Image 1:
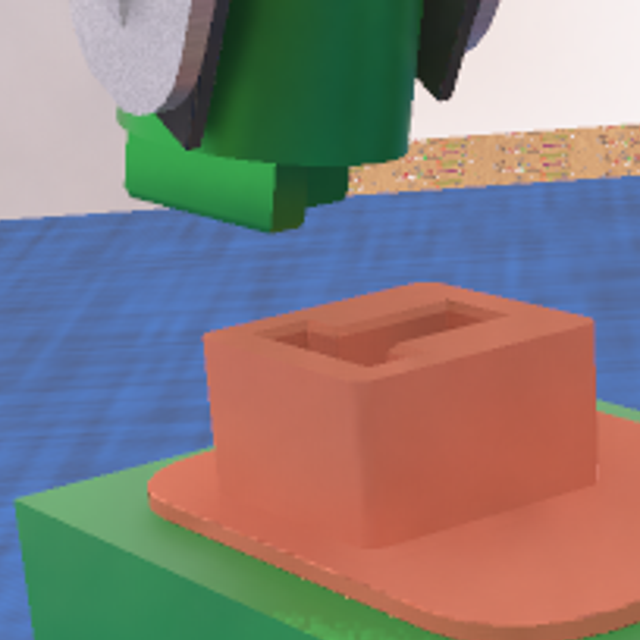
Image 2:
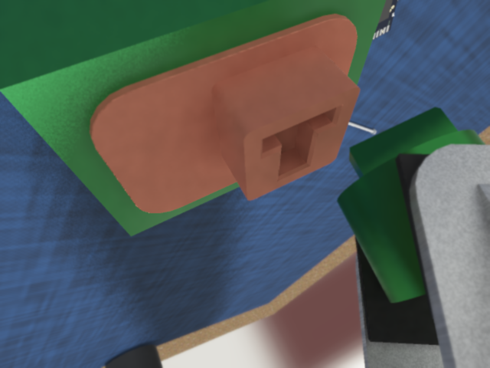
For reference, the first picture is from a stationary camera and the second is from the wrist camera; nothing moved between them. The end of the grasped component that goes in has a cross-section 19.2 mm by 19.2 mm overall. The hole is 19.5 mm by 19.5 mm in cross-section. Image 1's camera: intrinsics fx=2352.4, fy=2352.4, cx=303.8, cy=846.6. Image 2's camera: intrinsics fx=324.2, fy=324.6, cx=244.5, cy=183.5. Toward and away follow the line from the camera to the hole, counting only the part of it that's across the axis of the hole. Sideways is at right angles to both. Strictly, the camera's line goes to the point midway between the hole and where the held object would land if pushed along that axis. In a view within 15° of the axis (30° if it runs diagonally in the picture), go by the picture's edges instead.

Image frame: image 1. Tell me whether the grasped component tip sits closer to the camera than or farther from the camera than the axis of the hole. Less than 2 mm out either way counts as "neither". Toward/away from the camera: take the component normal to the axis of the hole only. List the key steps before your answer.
Image 1: tip at x=256, y=204, hole at x=394, y=328
Image 2: tip at x=386, y=145, hole at x=298, y=150
Let g be the gap along the axis, d the offset away from image 1's camera, and s the offset to the right in image 1
s ≈ -12.9 mm
In image 1 it looks 13.5 mm out along the axis: 0.97 g + 0.23 d + 0.01 s = 13.5
In image 2 it looks 16.5 mm across the axis (right is positive): 0.52 d - 0.86 s = 16.5
Solving: g = 11.6 mm, d = 10.4 mm
=> Farther
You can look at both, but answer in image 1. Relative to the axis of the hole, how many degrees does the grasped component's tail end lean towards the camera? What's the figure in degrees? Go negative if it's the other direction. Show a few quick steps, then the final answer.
Tip at x=256, y=204
10 mm back along its center line: x=263, y=103
If it were straight, that would be at x=247, y=102
The difference has a component of 0.5 px closer to the camera
At about 1.5 px/mm, that's 0.5 / 1.5 = 0.3 mm
Its tail end leans asin(0.3 / 10) = 2° that way, so its tip points farther from the camera
=> 2
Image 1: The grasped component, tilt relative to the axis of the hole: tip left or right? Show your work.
Tip at x=256, y=204
10 mm back along its center line: x=263, y=103
If it were straight, that would be at x=247, y=102
The difference has a component of 16.1 px right
At about 9.97 px/mm, that's 16.1 / 9.97 = 1.6 mm
Its tail end leans asin(1.6 / 10) = 9° that way, so its tip points left
=> Left
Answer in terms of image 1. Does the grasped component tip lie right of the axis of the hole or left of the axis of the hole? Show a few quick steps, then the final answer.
Tip at x=256, y=204, hole at x=394, y=328
Gap along the axis ≈ 11.4 mm
Pushed straight in, it lands at x=267, y=314
Its miss has a component of 126.1 px left
Scale that way ≈ 9.79 px/mm
Offset = 126.1 / 9.79 = 12.9 mm
=> Left
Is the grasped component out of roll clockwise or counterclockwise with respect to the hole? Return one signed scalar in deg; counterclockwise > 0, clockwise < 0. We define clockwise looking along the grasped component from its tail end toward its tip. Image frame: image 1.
18
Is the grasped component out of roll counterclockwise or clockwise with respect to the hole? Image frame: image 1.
Counterclockwise
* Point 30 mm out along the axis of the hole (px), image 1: x=373, y=13
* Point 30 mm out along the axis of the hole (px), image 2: x=375, y=253
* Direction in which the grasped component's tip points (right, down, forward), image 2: [-0.35, -0.85, 0.39]
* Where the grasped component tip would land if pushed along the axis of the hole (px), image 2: x=355, y=113
